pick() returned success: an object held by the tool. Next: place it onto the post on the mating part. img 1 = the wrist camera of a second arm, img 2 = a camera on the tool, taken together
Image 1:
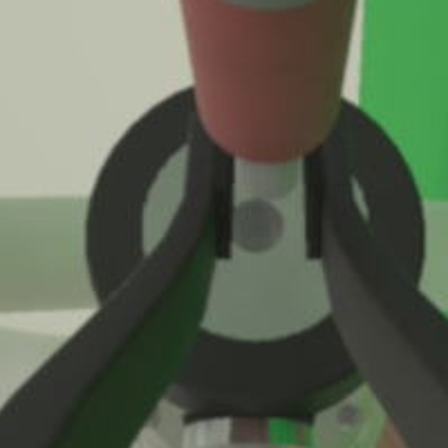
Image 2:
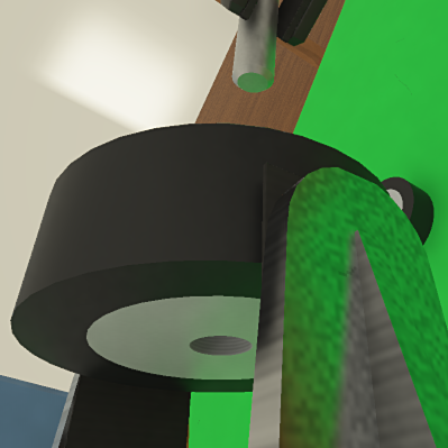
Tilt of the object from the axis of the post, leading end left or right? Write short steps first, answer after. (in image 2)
Leading end at (228, 229)
10 mm back along its center line: (224, 285)
If it were straight, that would be at (222, 287)
The difference has a component of 2.5 px right
At about 6.35 px/mm, that's 2.5 / 6.35 = 0.4 mm
Its rear end leans asin(0.4 / 10) = 2° that way, so its leading end points left
So: left
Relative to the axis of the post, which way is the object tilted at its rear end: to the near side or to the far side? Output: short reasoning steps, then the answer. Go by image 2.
Leading end at (228, 229)
10 mm back along its center line: (224, 285)
If it were straight, that would be at (222, 287)
The difference has a component of 2.0 px to the near side
At about 1.97 px/mm, that's 2.0 / 1.97 = 1.0 mm
Its rear end leans asin(1.0 / 10) = 6° that way, so its leading end points to the far side
So: near side
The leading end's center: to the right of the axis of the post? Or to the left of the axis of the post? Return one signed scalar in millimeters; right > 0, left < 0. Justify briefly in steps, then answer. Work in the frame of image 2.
Leading end at (228, 229), post at (252, 82)
Gap along the axis ≈ 33.5 mm
Pushed straight on, it lands at (243, 78)
Its miss has a component of 9.3 px left
Scale that way ≈ 4.91 px/mm
Offset = 9.3 / 4.91 = 1.9 mm
So: -1.9
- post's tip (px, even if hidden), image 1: (268, 172)
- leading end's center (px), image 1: (255, 225)
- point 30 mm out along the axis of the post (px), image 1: (268, 220)
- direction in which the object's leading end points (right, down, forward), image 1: [0.01, -0.50, -0.86]
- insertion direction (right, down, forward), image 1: [0.00, -0.41, -0.91]
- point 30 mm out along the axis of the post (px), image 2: (240, 214)
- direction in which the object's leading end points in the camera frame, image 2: [-0.03, -0.80, 0.60]
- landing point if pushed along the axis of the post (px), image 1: (253, 171)
